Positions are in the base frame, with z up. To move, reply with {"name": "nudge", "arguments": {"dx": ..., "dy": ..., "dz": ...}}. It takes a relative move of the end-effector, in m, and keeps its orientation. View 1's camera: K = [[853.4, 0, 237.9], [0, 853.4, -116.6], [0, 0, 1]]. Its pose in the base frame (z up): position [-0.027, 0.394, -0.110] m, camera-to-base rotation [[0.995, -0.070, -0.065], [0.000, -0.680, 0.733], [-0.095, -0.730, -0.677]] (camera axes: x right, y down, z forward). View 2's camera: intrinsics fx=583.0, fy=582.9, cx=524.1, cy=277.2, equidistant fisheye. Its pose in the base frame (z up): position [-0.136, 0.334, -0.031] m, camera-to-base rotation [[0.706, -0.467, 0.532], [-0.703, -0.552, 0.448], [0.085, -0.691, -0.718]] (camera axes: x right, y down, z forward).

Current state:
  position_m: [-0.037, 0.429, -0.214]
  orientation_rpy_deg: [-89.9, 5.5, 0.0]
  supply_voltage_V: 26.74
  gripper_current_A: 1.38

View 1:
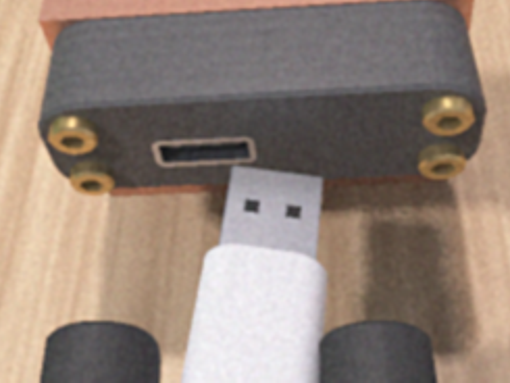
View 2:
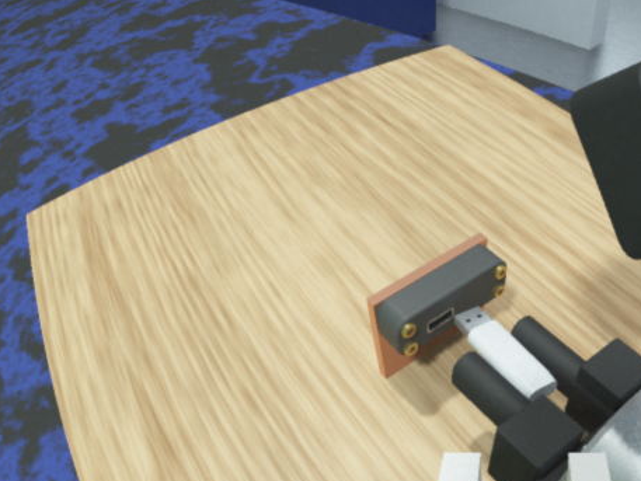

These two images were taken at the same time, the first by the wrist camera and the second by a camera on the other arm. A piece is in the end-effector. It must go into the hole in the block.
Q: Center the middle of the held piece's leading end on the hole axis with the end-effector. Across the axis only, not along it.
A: {"name": "nudge", "arguments": {"dx": -0.010, "dy": 0.000, "dz": 0.000}}
